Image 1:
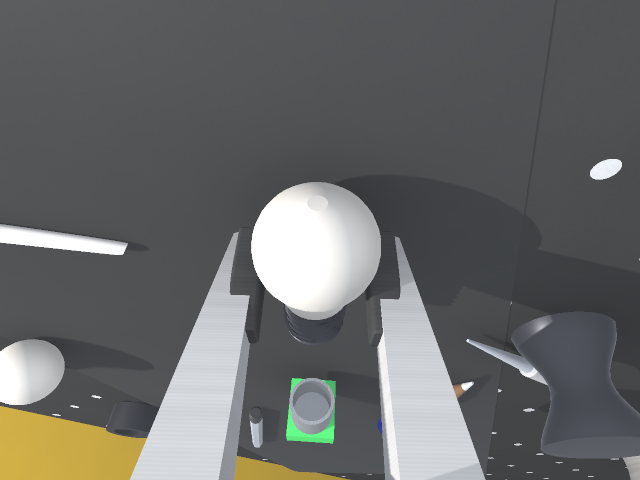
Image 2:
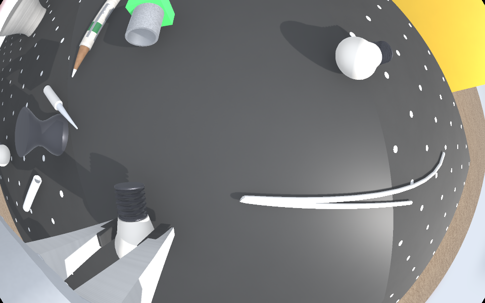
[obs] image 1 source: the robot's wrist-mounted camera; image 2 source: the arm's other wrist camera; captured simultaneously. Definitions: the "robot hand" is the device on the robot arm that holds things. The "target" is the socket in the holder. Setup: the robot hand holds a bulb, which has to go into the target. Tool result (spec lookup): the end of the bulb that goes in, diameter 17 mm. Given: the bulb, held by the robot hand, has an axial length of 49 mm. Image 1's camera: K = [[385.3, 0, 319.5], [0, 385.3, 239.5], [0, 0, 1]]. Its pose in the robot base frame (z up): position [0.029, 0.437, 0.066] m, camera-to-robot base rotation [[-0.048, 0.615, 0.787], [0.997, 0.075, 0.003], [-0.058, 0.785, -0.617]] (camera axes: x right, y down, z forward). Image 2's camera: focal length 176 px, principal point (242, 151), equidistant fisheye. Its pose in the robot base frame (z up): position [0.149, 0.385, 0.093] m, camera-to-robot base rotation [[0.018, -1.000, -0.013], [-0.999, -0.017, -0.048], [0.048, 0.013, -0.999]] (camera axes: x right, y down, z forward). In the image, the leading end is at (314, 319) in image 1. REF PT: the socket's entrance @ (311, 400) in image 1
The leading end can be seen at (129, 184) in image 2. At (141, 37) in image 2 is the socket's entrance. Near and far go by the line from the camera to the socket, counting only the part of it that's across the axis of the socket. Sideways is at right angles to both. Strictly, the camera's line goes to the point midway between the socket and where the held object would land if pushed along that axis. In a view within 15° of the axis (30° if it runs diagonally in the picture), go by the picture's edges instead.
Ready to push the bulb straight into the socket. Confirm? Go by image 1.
Yes. It's lined up and straight, so guide it straight in.
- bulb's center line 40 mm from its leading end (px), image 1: (316, 232)
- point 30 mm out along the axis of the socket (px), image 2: (132, 84)
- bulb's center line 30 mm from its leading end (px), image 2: (137, 238)
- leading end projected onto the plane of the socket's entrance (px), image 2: (141, 37)
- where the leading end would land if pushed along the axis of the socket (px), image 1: (312, 400)

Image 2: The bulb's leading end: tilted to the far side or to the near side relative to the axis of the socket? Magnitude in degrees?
0°
